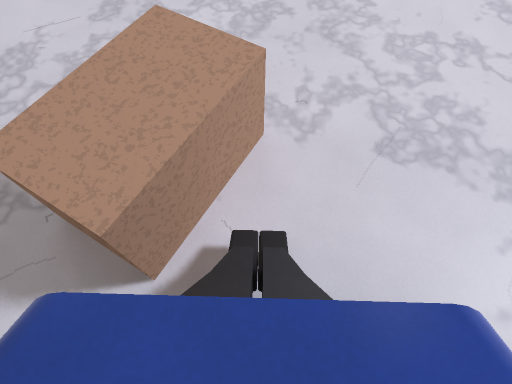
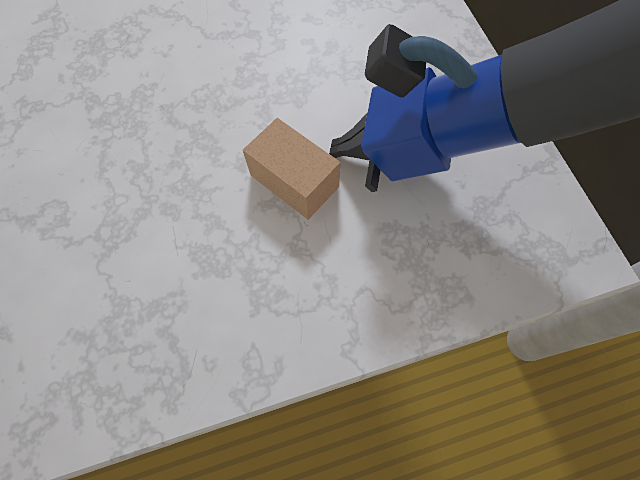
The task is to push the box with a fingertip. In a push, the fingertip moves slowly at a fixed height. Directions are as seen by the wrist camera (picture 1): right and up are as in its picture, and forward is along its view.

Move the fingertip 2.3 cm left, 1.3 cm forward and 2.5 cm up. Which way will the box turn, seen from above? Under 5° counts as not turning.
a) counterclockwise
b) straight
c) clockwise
a

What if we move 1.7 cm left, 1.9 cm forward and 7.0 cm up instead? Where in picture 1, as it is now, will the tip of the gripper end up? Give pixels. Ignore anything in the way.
[213, 41]
